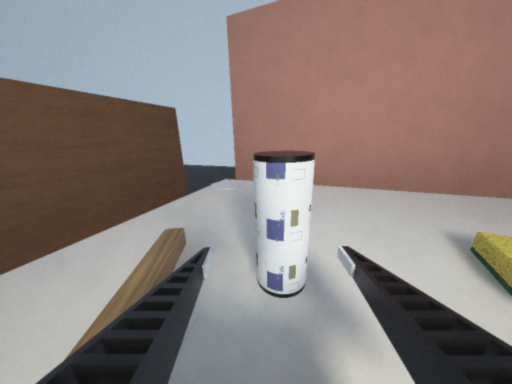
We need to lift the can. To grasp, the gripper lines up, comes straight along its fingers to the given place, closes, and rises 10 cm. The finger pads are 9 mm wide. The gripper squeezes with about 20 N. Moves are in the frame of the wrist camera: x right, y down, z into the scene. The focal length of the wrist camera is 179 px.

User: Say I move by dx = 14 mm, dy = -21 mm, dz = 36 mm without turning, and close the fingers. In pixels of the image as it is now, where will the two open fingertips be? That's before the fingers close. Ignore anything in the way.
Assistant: (237, 217) and (335, 215)

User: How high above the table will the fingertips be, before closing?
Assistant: 76 mm

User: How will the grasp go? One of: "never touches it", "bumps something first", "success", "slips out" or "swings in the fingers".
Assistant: success

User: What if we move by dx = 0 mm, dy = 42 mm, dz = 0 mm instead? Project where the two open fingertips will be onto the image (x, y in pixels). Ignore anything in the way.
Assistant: (213, 309) and (337, 308)

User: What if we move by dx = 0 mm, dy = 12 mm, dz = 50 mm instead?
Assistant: (225, 247) and (315, 246)

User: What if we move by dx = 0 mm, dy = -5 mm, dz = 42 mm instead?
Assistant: (223, 232) and (317, 231)

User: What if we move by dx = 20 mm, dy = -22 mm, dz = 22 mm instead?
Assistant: (243, 218) and (349, 217)

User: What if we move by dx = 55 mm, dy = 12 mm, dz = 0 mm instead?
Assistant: (287, 268) and (412, 267)

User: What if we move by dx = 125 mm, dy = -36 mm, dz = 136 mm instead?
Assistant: (318, 197) and (379, 196)

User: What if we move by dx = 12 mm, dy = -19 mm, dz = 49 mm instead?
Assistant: (237, 217) and (327, 215)

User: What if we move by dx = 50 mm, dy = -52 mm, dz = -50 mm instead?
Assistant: (296, 177) and (497, 173)
